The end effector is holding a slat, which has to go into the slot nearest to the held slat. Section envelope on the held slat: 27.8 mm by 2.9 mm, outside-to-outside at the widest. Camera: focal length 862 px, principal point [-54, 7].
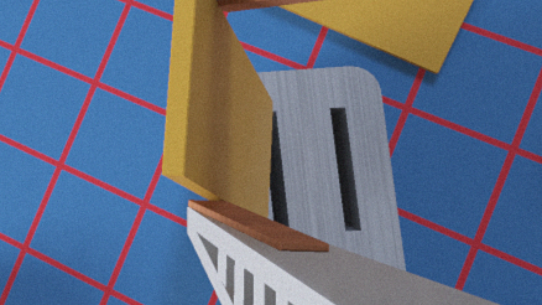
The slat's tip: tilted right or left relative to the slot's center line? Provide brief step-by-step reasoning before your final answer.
Tip at [263, 162]
50 mm back along its center line: [230, 125]
If it were straight, that would be at [283, 159]
The difference has a component of 50.2 px left
At about 6.11 px/mm, that's 50.2 / 6.11 = 8.2 mm
Its back end leans asin(8.2 / 50) = 9° that way, so its tip points right
=> right

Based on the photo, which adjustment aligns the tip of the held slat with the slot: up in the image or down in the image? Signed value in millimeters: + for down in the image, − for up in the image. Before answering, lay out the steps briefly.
Tip at [263, 162], slot at [275, 171]
Gap along the axis ≈ 14.0 mm
Pushed straight in, it lands at [259, 163]
Its miss has a component of 7.9 px up in the image
Scale that way ≈ 4.25 px/mm
Offset = 7.9 / 4.25 = 1.9 mm
=> 1.9

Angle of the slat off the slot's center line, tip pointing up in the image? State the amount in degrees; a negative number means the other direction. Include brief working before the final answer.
Tip at [263, 162]
50 mm back along its center line: [230, 125]
If it were straight, that would be at [283, 159]
The difference has a component of 34.7 px up in the image
At about 5.86 px/mm, that's 34.7 / 5.86 = 5.9 mm
Its back end leans asin(5.9 / 50) = 7° that way, so its tip points down in the image
=> -7

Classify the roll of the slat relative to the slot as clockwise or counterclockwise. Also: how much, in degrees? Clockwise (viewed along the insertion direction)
clockwise, 8°

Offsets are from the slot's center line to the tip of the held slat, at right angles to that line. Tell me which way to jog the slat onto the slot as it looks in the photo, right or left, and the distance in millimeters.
Right, 3.4 millimeters

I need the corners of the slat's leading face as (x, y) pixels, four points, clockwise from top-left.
[260, 101], [273, 102], [267, 226], [254, 225]

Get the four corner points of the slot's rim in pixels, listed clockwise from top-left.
[261, 111], [276, 111], [290, 232], [274, 232]

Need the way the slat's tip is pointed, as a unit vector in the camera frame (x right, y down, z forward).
[0.43, 0.28, 0.86]

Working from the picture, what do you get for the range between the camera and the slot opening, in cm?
22.4 cm

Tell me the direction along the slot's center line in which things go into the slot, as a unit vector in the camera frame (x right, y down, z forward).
[0.28, 0.18, 0.94]
